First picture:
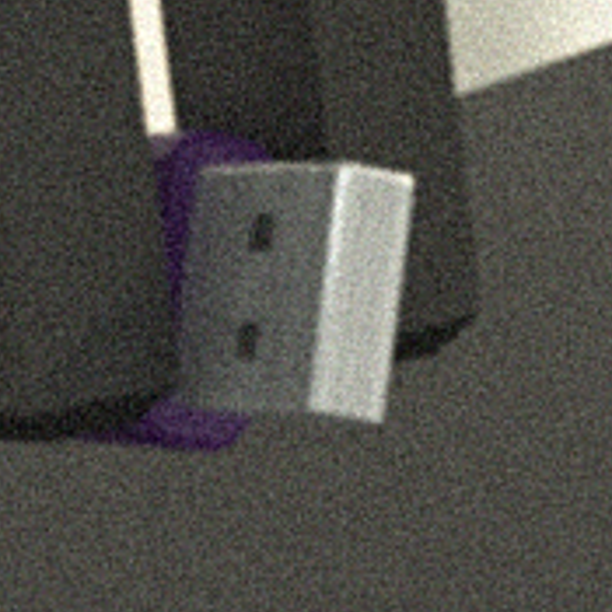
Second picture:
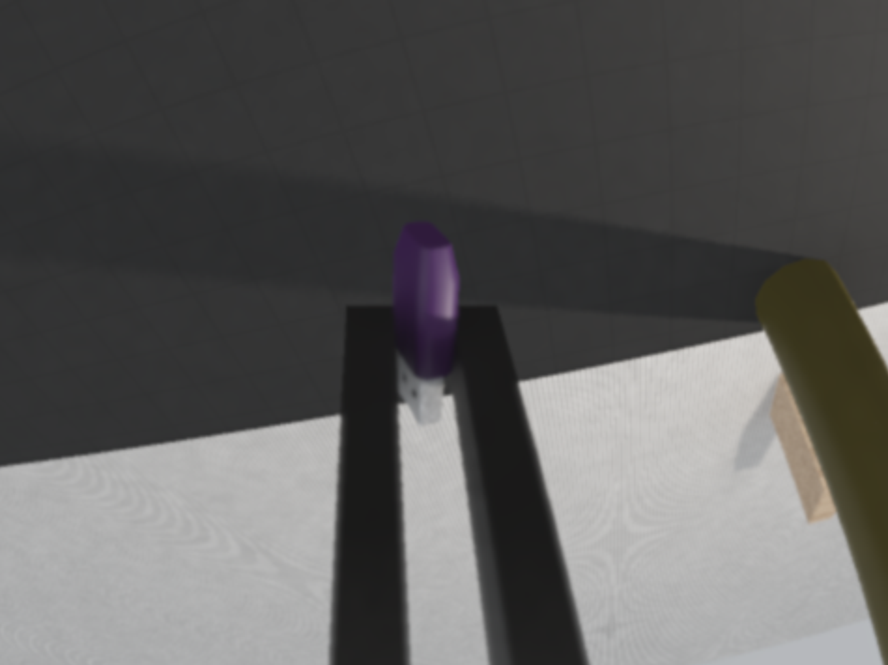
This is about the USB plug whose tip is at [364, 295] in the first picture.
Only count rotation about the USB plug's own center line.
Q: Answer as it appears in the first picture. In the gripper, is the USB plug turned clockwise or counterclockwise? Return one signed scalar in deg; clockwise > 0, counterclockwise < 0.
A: 18

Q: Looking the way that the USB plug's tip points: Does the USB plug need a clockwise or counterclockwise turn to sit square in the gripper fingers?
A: Clockwise

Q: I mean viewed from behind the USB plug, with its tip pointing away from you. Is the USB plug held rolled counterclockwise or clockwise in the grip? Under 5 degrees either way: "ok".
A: Counterclockwise
